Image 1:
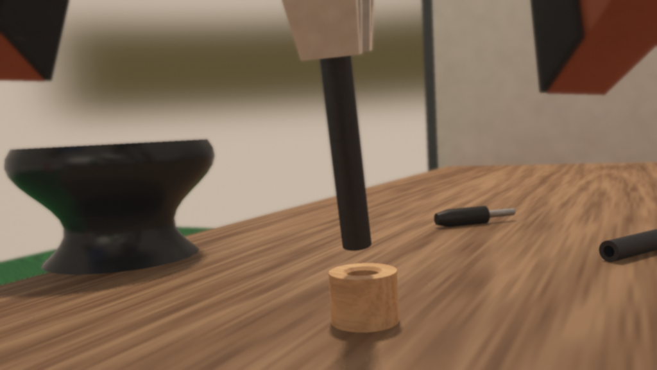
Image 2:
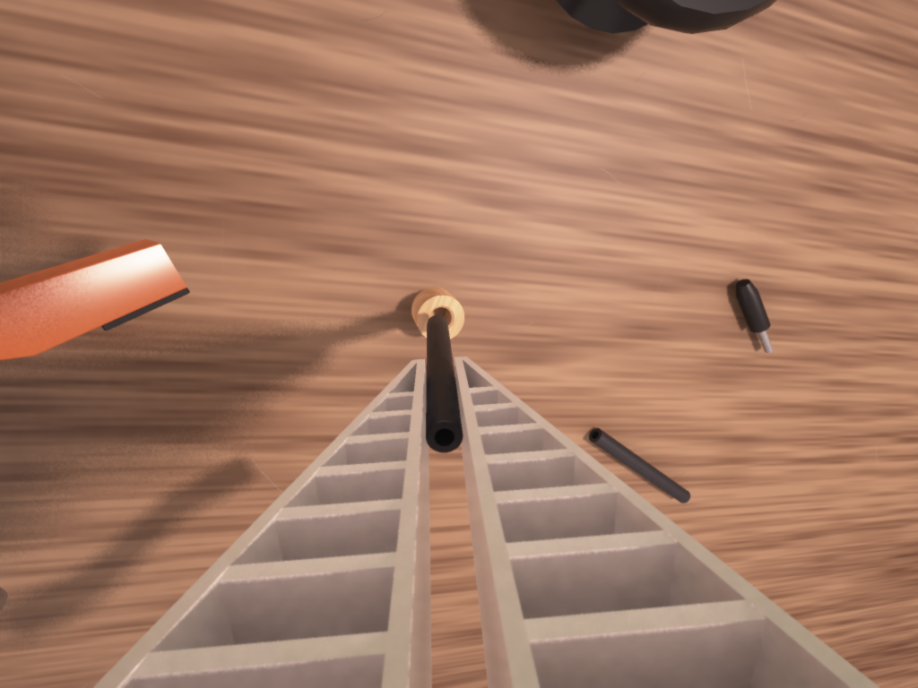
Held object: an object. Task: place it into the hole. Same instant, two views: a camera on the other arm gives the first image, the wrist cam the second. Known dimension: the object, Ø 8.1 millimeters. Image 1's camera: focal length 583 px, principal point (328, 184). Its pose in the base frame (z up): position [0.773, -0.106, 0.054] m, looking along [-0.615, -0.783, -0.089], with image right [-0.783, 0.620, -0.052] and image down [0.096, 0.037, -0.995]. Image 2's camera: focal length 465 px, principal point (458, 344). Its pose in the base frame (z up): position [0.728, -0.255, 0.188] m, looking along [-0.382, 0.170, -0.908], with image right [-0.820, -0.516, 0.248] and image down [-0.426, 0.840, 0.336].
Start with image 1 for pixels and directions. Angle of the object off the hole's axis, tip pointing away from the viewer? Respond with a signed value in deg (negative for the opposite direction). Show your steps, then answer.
If it were straight, the object would be seen about 79° from end-on
It's seen about 69° from end-on
Its back end leans 79 - 69 = 10° toward the viewer, so its tip points away from the viewer
Final answer: 10
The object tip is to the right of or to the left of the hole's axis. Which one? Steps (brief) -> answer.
Tip at (357, 245), hole at (362, 270)
Gap along the axis ≈ 8.0 mm
Pushed straight in, it lands at (358, 273)
Its miss has a component of 4.3 px to the left
Scale that way ≈ 3.57 px/mm
Offset = 4.3 / 3.57 = 1.2 mm
Final answer: left
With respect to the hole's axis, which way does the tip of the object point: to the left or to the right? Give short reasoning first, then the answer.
Tip at (357, 245)
50 mm back along its center line: (335, 62)
If it were straight, that would be at (348, 61)
The difference has a component of 11.9 px to the left
At about 3.82 px/mm, that's 11.9 / 3.82 = 3.1 mm
Its back end leans asin(3.1 / 50) = 4° that way, so its tip points to the right
Final answer: right
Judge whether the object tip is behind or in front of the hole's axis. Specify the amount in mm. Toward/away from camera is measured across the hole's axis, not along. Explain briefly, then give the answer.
Image 1: tip at (357, 245), hole at (362, 270)
Image 2: tip at (437, 324), hole at (441, 319)
Let g be the gap along the axis, d the offset away from image 1's camera, and s the offset to the right in image 1
s ≈ -1.2 mm
In image 1 it looks 7.1 mm out along the axis: 0.97 g + 0.24 d = 7.1
In image 2 it looks -2.5 mm across the axis (right is positive): 0.96 d - 0.29 s = -2.5
Solving: g = 8.1 mm, d = -3.0 mm
Final answer: 3.0 mm in front
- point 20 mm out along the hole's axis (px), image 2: (452, 334)
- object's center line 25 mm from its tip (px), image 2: (438, 347)
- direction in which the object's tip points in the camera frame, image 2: [-0.06, -0.34, 0.94]
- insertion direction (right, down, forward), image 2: [-0.25, -0.34, 0.91]
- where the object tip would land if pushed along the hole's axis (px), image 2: (433, 318)
